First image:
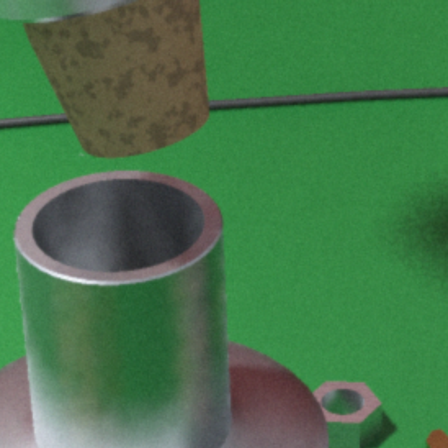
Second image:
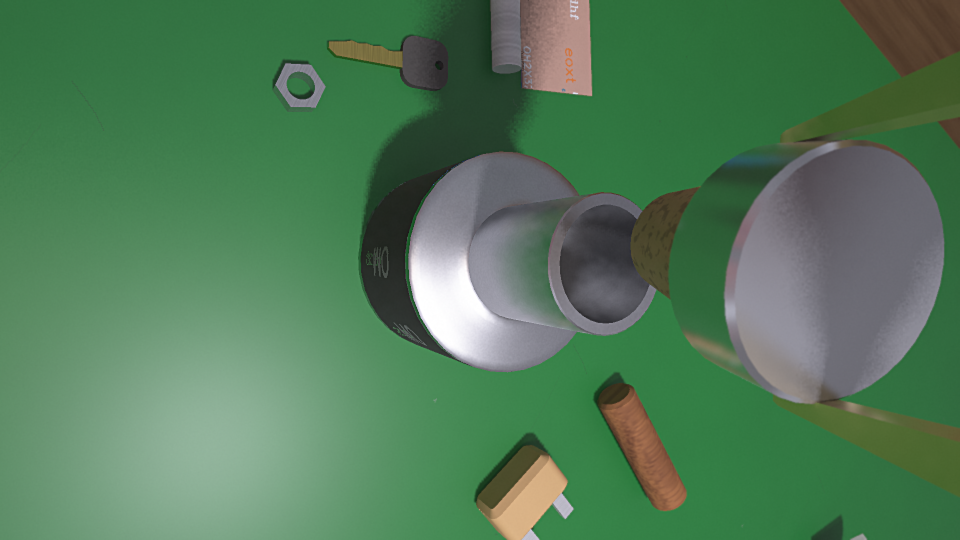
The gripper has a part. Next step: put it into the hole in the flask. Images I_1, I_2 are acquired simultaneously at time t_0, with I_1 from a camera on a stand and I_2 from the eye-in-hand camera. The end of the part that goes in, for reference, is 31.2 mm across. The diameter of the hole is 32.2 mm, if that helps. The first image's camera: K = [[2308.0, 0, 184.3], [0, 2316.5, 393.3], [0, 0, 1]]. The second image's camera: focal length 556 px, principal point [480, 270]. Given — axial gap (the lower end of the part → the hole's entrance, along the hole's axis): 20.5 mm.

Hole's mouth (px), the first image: [118, 224]
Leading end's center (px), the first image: [145, 129]
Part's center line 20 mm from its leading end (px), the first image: [116, 25]
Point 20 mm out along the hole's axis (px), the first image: [111, 130]
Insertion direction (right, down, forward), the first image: [0.05, 0.80, 0.59]
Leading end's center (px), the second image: [674, 241]
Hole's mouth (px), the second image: [608, 264]
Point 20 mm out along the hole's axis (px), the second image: [664, 265]
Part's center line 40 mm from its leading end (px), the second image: [813, 271]
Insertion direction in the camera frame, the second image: [-0.46, -0.02, 0.89]
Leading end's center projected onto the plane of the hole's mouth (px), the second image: [616, 243]
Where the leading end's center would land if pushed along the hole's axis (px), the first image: [151, 225]
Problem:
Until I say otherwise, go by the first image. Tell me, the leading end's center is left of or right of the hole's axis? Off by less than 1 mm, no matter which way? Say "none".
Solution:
Right
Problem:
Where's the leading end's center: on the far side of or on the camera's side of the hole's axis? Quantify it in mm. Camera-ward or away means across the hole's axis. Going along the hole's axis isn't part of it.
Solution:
Camera's side, 1 mm
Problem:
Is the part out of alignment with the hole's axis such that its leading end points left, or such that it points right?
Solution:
Right
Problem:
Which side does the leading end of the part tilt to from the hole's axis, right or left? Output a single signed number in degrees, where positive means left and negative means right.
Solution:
-12
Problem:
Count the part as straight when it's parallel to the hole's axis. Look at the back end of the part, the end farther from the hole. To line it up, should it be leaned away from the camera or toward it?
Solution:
Toward it
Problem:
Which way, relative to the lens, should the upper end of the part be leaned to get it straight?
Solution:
Toward the lens
